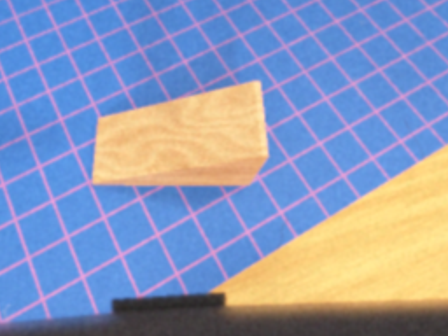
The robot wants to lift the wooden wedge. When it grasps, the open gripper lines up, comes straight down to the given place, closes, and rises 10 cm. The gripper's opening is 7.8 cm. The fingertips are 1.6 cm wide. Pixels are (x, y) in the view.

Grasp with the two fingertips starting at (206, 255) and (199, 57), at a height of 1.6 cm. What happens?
It's held firmly, and lifts cleanly.
